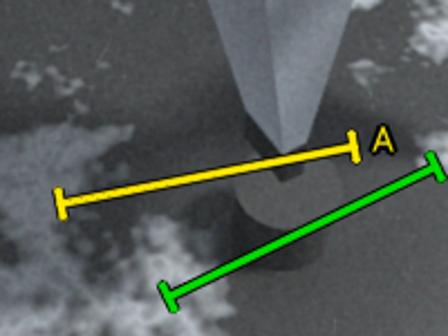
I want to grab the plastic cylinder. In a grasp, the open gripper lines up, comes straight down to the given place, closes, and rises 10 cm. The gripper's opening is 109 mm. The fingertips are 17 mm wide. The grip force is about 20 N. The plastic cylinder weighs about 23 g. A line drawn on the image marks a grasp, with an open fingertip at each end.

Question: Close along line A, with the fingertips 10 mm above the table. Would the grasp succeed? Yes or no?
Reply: No
